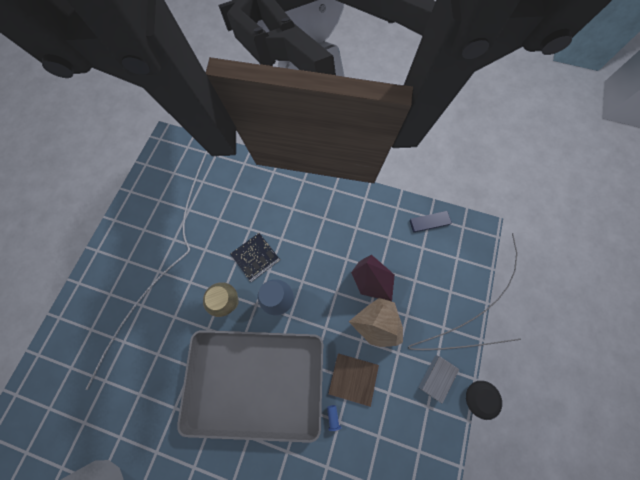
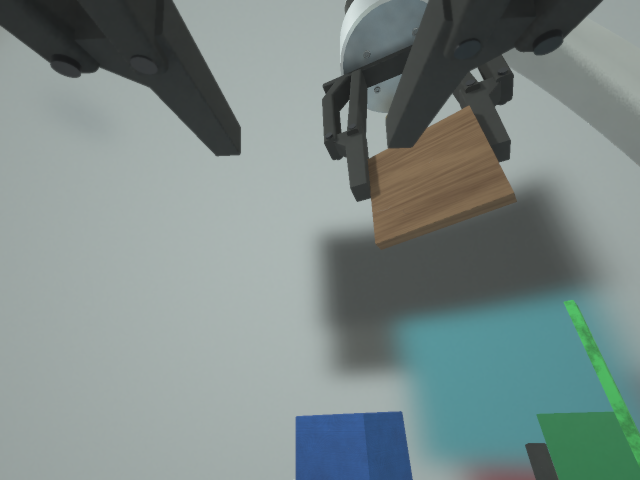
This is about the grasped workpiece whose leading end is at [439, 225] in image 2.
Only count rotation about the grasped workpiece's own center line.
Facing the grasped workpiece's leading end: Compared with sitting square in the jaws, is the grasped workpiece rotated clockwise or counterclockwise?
Counterclockwise

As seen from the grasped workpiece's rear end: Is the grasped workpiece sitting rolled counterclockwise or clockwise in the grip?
Clockwise
